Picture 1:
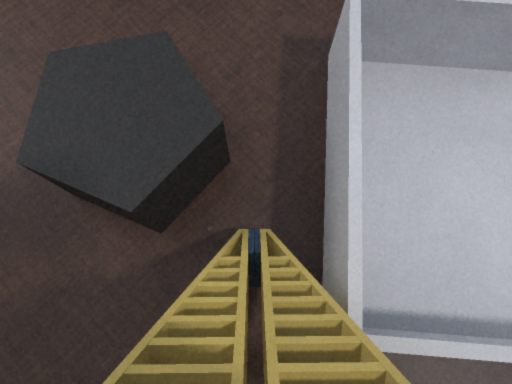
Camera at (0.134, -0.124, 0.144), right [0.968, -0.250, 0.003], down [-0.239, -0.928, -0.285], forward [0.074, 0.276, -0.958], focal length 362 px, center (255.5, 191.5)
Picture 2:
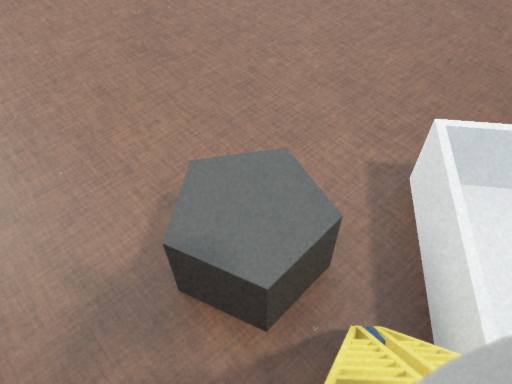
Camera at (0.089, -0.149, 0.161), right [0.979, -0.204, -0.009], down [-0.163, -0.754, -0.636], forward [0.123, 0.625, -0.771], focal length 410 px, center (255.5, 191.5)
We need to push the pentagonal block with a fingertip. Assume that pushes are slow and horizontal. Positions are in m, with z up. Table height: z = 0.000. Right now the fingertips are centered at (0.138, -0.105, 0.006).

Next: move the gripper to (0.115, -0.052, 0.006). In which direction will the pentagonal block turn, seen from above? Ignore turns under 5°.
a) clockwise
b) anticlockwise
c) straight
b
